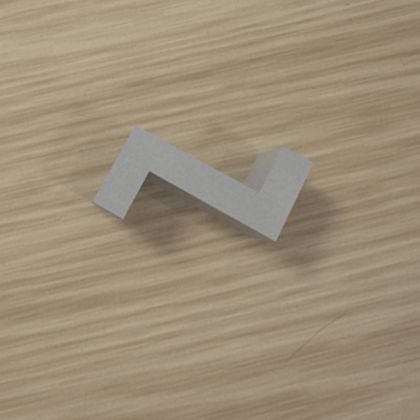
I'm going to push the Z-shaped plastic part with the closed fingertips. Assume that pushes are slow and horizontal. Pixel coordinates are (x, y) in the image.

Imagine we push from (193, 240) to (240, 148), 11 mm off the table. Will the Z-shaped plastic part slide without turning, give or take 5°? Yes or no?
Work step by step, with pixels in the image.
In the image, it goes mostly up.
The center of mass is at (196, 184).
The push's line passes right of the center of mass.
Pushing up, right of the center of mass, turns it counterclockwise.
Answer: No
